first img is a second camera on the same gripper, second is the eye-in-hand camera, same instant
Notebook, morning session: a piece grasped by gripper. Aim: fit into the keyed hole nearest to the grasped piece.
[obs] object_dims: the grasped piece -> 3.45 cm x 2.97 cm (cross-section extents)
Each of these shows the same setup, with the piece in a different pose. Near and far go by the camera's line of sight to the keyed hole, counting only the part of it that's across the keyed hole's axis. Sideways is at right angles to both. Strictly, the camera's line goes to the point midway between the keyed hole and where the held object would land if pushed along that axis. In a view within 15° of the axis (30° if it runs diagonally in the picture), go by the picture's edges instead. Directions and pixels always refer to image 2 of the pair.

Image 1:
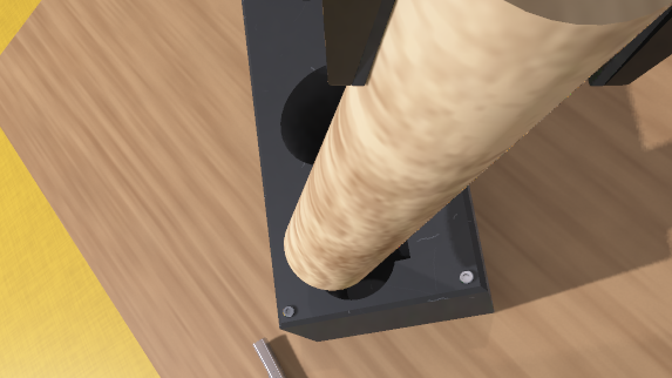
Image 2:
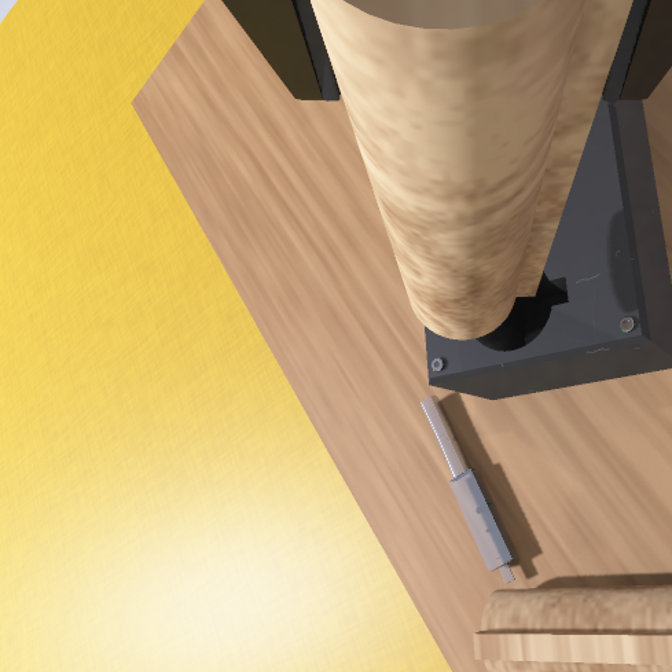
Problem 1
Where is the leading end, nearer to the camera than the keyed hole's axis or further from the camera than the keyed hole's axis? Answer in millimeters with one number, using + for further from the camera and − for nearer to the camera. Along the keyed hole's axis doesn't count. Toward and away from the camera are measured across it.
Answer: -1.5
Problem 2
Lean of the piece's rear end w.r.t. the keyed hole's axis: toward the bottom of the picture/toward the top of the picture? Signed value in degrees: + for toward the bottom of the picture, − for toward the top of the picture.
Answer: -14.9
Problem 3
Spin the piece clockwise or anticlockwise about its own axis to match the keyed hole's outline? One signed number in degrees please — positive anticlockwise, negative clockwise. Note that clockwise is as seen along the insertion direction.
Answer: 1.8
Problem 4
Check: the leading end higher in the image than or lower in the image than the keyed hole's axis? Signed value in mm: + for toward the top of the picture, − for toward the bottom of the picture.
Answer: -1.7
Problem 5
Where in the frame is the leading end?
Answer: [462, 287]
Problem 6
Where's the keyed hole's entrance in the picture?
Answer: [507, 304]
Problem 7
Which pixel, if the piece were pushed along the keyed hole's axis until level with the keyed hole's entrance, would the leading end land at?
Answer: [508, 311]
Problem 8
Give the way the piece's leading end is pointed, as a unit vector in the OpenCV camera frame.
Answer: [0.00, 0.17, 0.99]

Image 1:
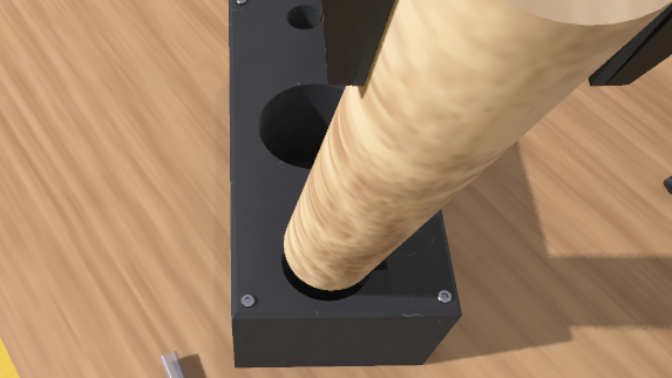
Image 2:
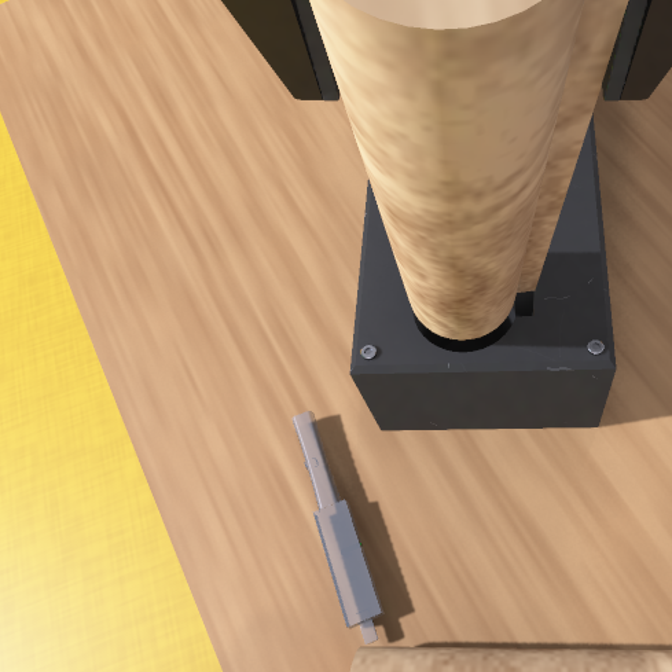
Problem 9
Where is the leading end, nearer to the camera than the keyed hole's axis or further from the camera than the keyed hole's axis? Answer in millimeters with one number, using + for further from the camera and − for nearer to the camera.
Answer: 0.1
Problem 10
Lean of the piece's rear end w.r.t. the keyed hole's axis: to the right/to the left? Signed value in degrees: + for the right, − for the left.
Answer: 1.7
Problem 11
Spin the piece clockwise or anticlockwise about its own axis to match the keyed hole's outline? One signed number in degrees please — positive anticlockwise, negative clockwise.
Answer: -8.4
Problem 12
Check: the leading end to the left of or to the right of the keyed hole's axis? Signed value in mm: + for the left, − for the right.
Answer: 0.0
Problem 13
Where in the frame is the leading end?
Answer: [462, 287]
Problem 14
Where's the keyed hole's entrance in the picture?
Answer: [464, 305]
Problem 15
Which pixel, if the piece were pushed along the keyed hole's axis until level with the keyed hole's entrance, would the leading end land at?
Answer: [464, 305]
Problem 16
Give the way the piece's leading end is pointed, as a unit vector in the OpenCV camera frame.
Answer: [0.00, 0.17, 0.99]

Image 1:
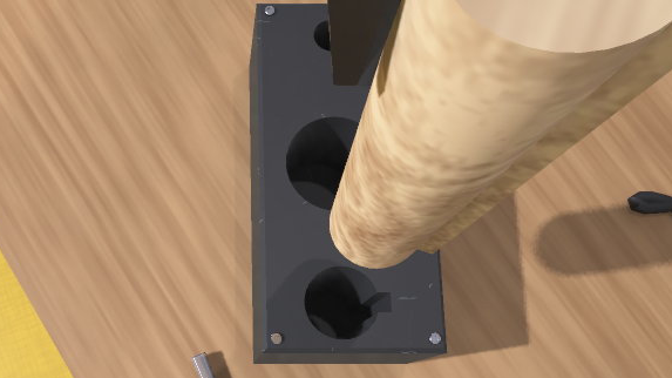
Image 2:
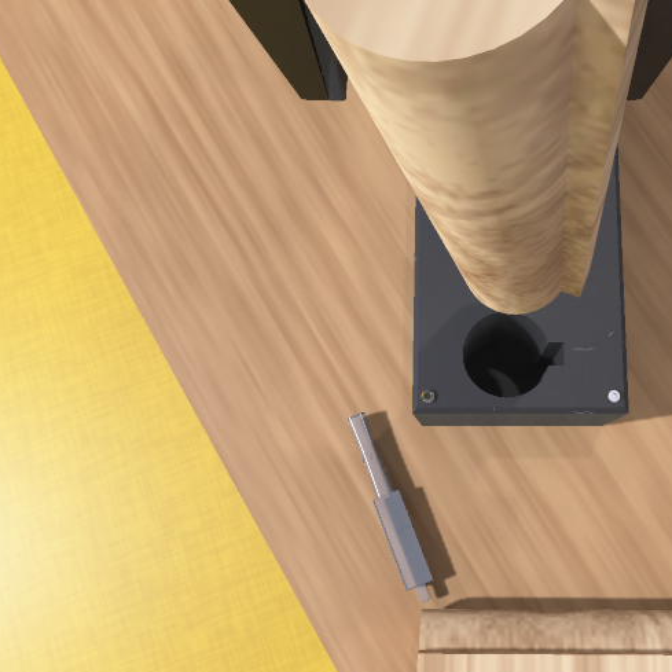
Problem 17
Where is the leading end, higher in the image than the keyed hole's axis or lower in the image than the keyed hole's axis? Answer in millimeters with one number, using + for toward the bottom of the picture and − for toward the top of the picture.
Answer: -16.0
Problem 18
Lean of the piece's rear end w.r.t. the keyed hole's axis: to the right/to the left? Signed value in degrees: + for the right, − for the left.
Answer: -7.0
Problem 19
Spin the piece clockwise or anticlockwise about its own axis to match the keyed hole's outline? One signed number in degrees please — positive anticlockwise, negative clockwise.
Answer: 21.2
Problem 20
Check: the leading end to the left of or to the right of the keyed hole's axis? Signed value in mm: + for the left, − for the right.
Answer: -0.3
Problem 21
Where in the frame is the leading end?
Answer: [516, 260]
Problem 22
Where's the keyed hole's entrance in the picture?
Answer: [506, 354]
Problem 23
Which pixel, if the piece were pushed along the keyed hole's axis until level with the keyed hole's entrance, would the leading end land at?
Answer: [506, 308]
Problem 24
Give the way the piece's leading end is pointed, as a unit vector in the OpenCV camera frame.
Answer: [0.12, 0.10, 0.99]

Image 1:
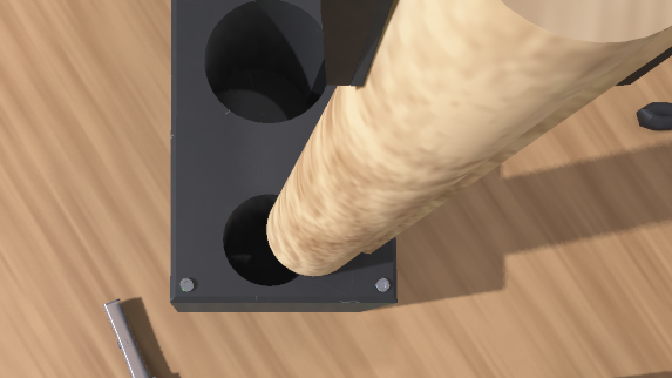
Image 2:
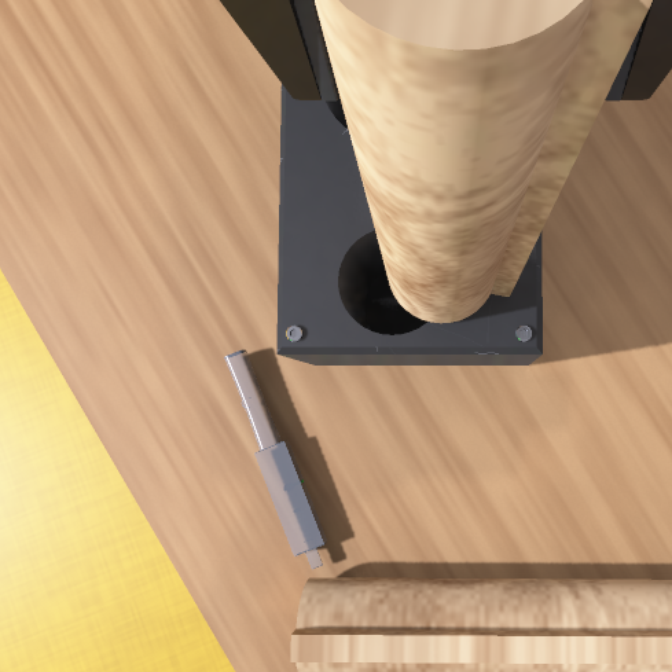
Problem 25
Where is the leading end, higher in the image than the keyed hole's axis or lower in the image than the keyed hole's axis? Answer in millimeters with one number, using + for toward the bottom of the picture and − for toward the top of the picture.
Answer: -2.7
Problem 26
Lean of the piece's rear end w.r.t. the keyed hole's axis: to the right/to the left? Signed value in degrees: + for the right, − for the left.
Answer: 3.2
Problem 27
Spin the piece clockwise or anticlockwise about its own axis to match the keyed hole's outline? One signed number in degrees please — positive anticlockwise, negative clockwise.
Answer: 10.6
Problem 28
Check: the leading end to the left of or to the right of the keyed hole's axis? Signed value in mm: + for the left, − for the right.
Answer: -13.7
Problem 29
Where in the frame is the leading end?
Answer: [441, 270]
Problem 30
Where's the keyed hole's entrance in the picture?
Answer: [392, 280]
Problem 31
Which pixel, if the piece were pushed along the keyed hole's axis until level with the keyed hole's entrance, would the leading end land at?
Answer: [442, 271]
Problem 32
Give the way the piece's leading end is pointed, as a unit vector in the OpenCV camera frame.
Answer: [-0.06, 0.12, 0.99]

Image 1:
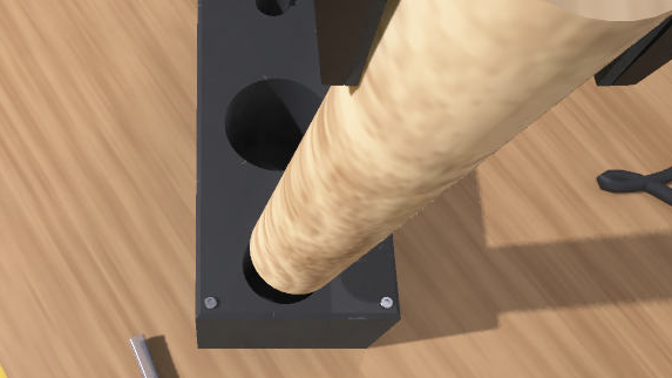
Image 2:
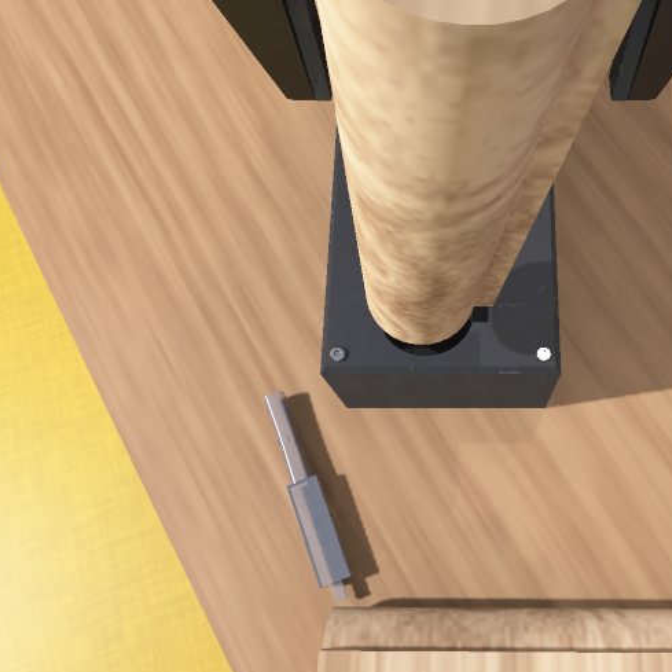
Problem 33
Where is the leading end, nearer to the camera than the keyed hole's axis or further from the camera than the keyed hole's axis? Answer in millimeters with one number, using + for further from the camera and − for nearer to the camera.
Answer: -4.8
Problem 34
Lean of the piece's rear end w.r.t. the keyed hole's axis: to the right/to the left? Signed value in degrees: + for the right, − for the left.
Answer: 4.9
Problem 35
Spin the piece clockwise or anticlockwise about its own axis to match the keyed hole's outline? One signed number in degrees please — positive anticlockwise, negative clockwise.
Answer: -1.0
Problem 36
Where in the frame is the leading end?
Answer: [421, 291]
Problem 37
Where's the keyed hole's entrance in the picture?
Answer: [426, 310]
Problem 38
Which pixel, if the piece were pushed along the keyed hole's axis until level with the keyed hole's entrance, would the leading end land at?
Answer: [427, 324]
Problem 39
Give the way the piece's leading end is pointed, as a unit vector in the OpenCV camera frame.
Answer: [-0.10, 0.18, 0.98]
